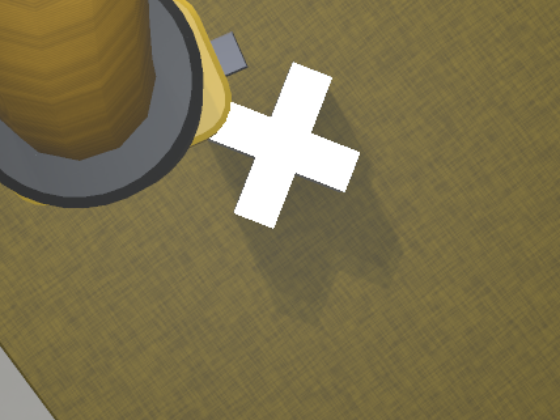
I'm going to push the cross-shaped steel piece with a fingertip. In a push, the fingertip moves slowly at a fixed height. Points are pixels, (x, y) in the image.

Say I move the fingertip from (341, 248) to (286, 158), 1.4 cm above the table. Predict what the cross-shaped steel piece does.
It slides along with almost no turn.
